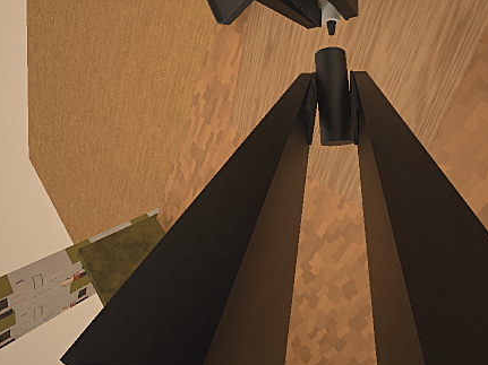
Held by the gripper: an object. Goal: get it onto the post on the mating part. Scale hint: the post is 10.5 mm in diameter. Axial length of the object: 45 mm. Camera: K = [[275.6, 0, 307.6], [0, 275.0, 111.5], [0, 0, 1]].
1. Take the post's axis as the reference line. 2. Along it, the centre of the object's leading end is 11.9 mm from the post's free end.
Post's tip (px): [331, 34]
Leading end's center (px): [329, 54]
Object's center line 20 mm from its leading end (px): [333, 91]
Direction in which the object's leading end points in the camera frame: [-0.06, -0.96, 0.26]
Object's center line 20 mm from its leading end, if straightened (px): [331, 93]
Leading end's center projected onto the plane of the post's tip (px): [329, 31]
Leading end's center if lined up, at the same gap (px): [332, 56]

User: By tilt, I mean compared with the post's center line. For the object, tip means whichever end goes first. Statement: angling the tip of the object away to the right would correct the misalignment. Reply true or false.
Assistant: true

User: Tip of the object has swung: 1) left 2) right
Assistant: 1

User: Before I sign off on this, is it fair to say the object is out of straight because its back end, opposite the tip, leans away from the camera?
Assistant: No

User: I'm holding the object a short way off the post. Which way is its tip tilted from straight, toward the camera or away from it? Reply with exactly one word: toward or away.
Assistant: away

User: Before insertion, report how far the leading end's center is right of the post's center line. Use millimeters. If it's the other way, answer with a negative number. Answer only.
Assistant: -1

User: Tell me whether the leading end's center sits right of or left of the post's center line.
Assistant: Left

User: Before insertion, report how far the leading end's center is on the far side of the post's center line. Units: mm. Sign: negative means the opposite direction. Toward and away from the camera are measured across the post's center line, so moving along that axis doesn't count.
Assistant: -4
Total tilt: 8°
